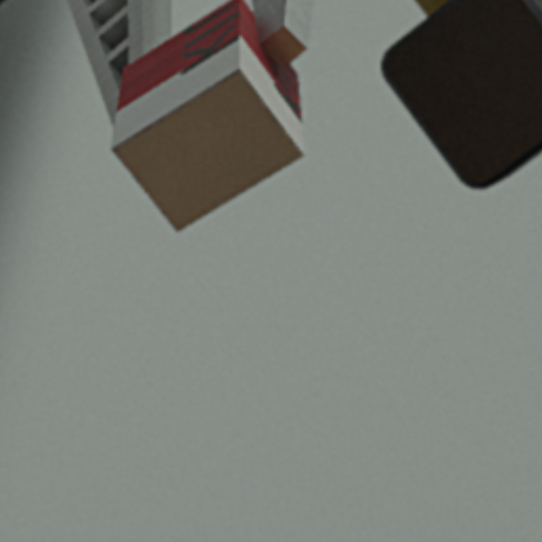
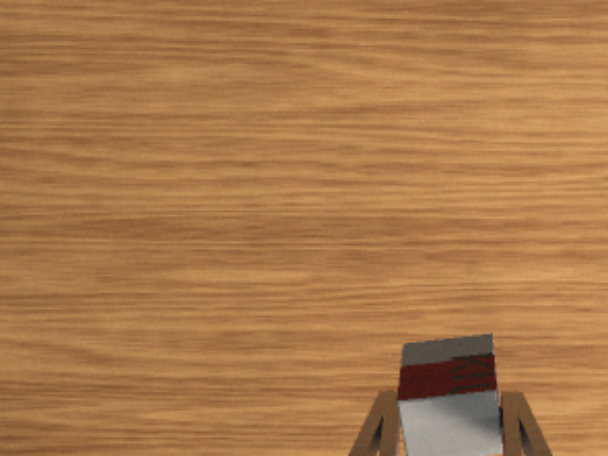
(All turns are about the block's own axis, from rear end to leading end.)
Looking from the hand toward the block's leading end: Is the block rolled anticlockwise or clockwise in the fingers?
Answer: anticlockwise
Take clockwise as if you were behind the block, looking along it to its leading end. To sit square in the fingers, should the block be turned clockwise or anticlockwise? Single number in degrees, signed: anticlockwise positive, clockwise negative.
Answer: -7
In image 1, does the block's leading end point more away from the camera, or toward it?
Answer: toward
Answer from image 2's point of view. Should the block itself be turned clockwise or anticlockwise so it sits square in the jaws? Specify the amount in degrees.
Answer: clockwise, 7 deg
